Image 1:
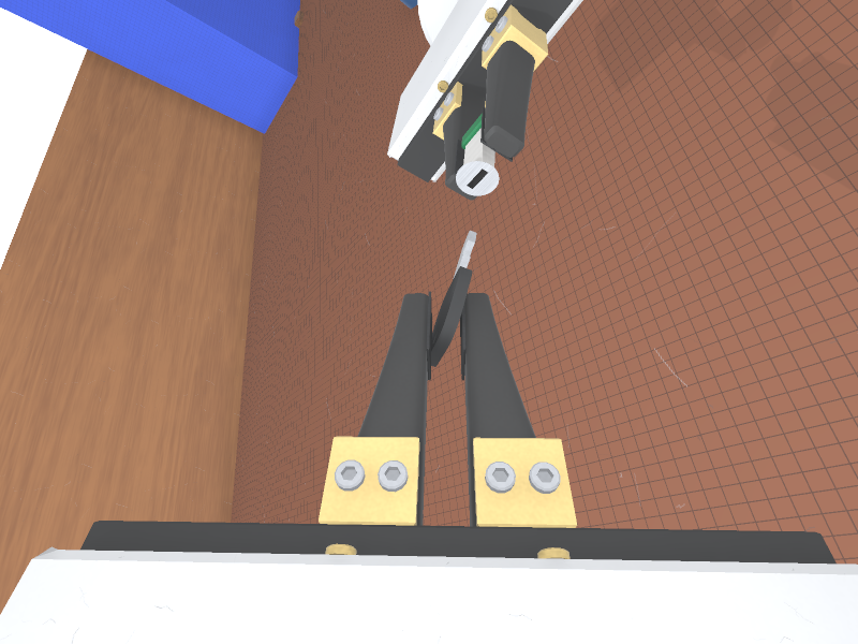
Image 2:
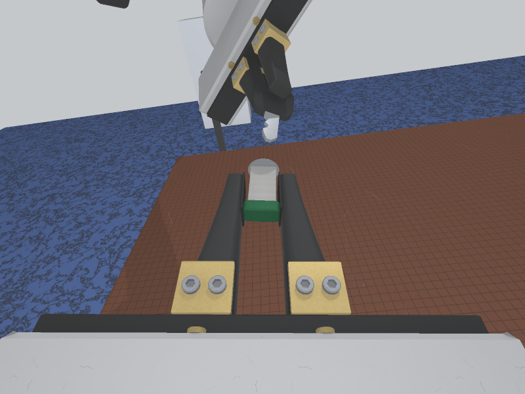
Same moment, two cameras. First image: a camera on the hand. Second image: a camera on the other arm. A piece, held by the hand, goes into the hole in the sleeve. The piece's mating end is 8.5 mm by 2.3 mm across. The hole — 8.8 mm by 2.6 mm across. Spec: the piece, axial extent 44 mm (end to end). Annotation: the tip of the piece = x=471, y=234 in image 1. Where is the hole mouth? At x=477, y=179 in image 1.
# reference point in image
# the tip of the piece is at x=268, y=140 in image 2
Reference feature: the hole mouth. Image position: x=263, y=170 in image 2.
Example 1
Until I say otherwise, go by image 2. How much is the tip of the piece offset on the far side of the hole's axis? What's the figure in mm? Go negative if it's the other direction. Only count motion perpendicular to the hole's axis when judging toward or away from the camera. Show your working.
Image 2: tip at x=268, y=140, hole at x=263, y=170
Image 1: tip at x=471, y=234, hole at x=477, y=179
Let g be the gap along the axis, d the offset away from image 2's camera, and s the offset to the right in image 2
s ≈ 1.6 mm
In image 2 it looks 15.6 mm out along the axis: 0.69 g - 0.73 d + 0.01 s = 15.6
In image 1 it looks 16.4 mm out along the axis: 0.64 g + 0.41 d + 0.65 s = 16.4
Solving: g = 23.5 mm, d = 0.8 mm
Final answer: 0.8

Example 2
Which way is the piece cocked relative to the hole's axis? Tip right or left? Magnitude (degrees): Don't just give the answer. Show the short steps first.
Tip at x=268, y=140
30 mm back along its center line: x=273, y=103
If it were straight, that would be at x=269, y=109
The difference has a component of 3.4 px right
At about 1.71 px/mm, that's 3.4 / 1.71 = 2.0 mm
Its tail end leans asin(2.0 / 30) = 4° that way, so its tip points left
Final answer: 4° left

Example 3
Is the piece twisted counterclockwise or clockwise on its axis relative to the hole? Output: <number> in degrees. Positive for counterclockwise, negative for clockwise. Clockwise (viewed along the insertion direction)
18

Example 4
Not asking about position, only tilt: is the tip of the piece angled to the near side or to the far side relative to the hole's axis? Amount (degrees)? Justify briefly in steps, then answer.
Tip at x=268, y=140
30 mm back along its center line: x=273, y=103
If it were straight, that would be at x=269, y=109
The difference has a component of 6.2 px to the near side
At about 1.55 px/mm, that's 6.2 / 1.55 = 4.0 mm
Its tail end leans asin(4.0 / 30) = 8° that way, so its tip points to the far side
Final answer: 8° to the far side

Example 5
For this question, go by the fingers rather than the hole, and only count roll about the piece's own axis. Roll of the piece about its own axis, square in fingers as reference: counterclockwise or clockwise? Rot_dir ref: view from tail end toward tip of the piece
Clockwise

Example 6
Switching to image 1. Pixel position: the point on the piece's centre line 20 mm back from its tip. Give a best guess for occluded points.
x=457, y=283

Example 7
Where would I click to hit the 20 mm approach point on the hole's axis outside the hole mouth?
x=473, y=222

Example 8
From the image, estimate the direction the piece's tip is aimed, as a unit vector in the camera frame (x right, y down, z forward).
[0.26, -0.81, 0.52]

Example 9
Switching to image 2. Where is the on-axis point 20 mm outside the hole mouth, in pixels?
x=265, y=143

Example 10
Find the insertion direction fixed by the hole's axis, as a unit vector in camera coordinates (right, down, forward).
[-0.04, 0.75, -0.66]

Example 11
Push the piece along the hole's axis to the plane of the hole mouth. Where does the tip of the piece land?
x=266, y=171

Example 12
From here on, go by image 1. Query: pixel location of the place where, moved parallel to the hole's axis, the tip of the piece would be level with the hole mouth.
x=476, y=183

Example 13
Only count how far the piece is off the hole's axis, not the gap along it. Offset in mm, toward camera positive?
-1.7 mm

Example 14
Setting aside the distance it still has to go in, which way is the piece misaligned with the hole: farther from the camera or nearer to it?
Farther
